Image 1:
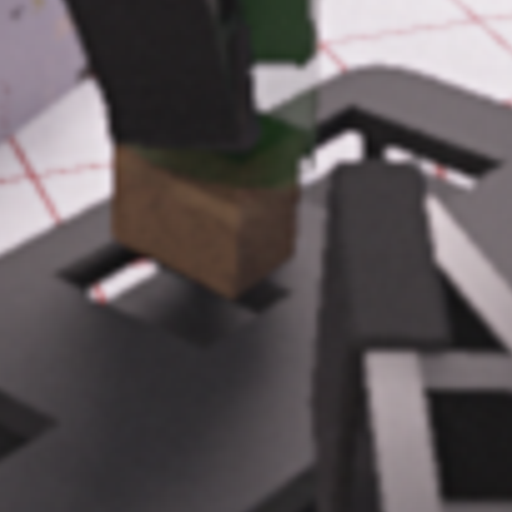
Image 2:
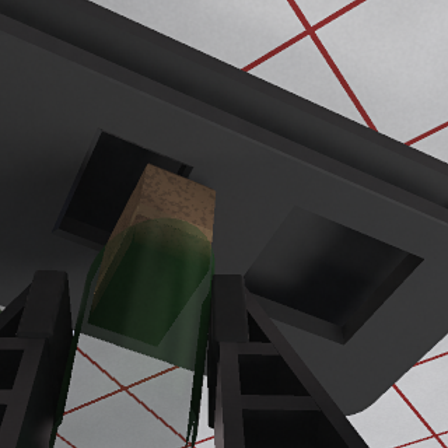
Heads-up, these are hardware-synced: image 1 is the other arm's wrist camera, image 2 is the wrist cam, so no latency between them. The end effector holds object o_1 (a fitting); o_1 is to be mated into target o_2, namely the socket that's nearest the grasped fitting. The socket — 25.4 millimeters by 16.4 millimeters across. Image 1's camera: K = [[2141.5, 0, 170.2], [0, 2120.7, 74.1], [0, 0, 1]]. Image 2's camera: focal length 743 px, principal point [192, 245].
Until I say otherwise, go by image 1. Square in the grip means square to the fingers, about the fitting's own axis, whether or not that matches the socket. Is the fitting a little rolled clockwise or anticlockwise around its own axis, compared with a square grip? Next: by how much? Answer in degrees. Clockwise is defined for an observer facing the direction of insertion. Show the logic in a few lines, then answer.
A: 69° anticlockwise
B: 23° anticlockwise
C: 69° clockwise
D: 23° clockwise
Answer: Across its leading end, its midline runs from [144, 221] to [261, 279]
Square in the fingers, that would run from [129, 234] to [276, 265]
So it's rolled about 23° clockwise
=> D

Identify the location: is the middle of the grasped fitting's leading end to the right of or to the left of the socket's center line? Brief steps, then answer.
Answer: Leading end at [201, 249], socket at [172, 283]
Gap along the axis ≈ 1.3 mm
Pushed straight in, it lands at [201, 257]
Its miss has a component of 29.6 px to the right
Scale that way ≈ 7.35 px/mm
Offset = 29.6 / 7.35 = 4.0 mm
=> right

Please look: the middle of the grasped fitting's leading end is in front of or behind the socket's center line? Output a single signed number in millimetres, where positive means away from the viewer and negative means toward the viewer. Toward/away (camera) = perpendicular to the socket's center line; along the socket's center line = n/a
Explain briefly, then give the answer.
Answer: Image 1: leading end at [201, 249], socket at [172, 283]
Image 2: leading end at [159, 215], socket at [119, 201]
Let g be the gap along the axis, d the offset away from image 1's camera, and s the offset to the right in image 1
s ≈ 4.0 mm
In image 1 it looks 4.7 mm out along the axis: 0.85 g + 0.53 d = 4.7
In image 2 it looks 7.9 mm across the axis (right is positive): 0.87 d + 0.5 s = 7.9
Solving: g = 1.3 mm, d = 6.8 mm
=> 6.8

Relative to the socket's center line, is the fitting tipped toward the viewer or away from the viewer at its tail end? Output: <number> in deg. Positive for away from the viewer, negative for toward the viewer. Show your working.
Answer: If it were straight, the fitting would be seen about 59° from end-on
It's seen about 57° from end-on
Its tail end leans 59 - 57 = 2° toward the viewer, so its leading end points away from the viewer
=> -2

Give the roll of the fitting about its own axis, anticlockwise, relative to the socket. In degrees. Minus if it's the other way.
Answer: 1

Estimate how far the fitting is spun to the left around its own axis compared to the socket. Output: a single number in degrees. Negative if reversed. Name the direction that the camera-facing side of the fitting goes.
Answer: -1

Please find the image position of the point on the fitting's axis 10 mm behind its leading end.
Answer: [204, 187]

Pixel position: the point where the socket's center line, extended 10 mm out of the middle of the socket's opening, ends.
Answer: [172, 220]

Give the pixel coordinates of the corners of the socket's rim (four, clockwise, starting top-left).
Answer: [61, 274], [143, 228], [283, 292], [203, 343]

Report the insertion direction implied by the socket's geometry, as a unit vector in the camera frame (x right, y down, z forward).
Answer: [0.00, 0.89, 0.45]

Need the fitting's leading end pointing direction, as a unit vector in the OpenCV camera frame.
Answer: [-0.03, 0.88, 0.47]

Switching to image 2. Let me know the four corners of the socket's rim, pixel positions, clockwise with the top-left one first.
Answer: [101, 133], [186, 169], [134, 260], [57, 232]

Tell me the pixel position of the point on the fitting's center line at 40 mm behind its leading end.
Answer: [129, 392]

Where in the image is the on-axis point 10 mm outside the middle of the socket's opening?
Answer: [111, 236]

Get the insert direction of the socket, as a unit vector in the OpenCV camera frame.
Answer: [0.06, -0.66, 0.75]

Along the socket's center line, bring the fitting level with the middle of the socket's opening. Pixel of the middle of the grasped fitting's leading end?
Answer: [159, 211]
